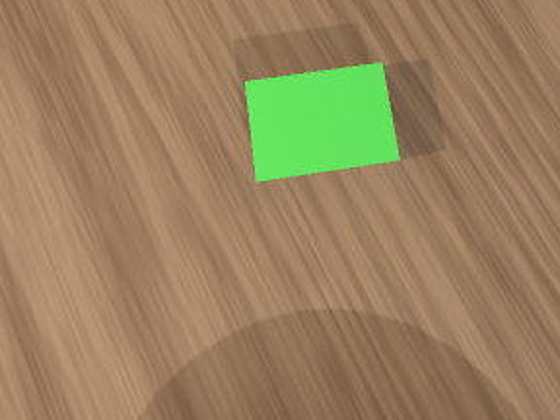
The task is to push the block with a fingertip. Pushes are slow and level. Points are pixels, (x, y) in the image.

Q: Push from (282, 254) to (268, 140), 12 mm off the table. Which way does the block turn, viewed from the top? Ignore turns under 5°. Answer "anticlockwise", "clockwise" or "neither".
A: clockwise
